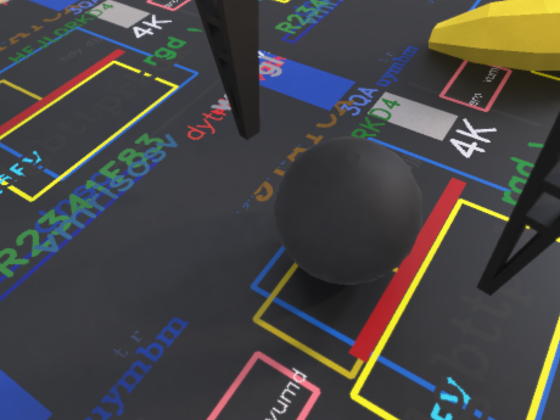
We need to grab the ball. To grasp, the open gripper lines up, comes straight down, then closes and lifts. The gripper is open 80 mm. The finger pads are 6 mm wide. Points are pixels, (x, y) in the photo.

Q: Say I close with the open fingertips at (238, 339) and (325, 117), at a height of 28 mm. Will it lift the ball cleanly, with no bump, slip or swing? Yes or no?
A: No
